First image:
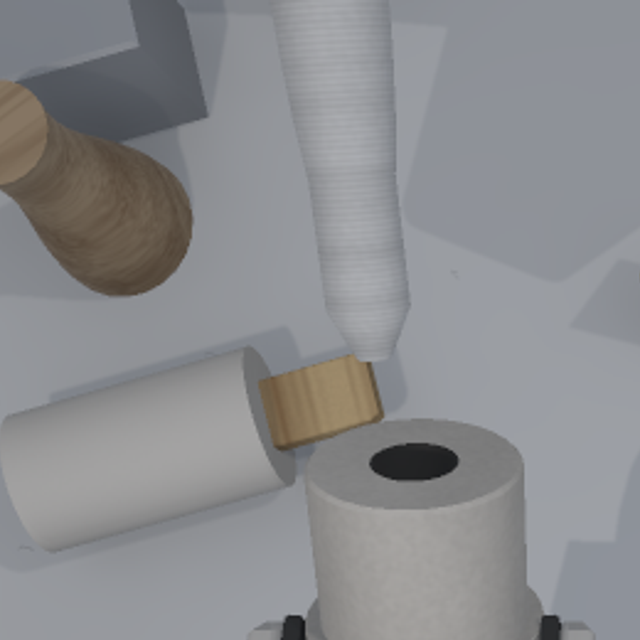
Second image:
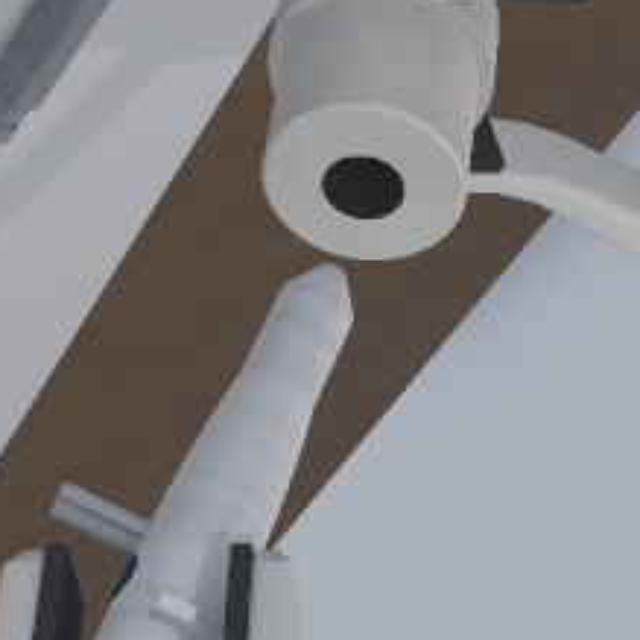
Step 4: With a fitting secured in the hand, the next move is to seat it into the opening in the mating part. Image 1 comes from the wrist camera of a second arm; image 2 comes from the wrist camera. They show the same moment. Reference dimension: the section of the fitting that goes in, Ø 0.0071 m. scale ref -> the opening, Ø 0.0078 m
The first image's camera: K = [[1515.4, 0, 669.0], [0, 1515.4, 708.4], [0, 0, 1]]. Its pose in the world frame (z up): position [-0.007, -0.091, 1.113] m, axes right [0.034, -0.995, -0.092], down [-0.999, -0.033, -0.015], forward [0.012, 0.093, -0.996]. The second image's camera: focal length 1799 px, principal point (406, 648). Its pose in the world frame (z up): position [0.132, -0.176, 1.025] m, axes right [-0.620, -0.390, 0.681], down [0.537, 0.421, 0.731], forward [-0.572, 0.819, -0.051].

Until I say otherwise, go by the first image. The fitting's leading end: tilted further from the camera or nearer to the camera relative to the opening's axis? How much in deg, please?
nearer, 13 deg
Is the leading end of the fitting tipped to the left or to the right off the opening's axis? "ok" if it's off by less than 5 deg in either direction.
ok
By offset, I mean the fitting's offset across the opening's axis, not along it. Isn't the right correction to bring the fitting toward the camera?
Yes
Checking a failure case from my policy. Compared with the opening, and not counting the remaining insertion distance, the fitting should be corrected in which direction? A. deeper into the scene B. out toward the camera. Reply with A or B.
B
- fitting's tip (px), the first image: (374, 358)
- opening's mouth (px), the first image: (414, 461)
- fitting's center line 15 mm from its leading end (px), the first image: (351, 173)
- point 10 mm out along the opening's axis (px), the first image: (406, 353)
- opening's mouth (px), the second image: (363, 188)
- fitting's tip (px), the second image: (331, 275)
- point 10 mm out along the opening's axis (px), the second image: (351, 265)
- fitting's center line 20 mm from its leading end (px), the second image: (254, 437)
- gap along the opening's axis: 9.0 mm
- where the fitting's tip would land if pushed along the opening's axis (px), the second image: (342, 206)
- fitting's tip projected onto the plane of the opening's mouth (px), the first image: (383, 455)
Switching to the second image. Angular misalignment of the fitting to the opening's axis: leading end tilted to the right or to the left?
right
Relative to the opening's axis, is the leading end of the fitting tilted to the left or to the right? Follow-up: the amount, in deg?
right, 13 deg
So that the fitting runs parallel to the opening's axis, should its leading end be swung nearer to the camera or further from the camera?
further
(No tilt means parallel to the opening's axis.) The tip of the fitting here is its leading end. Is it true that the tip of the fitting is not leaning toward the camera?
No
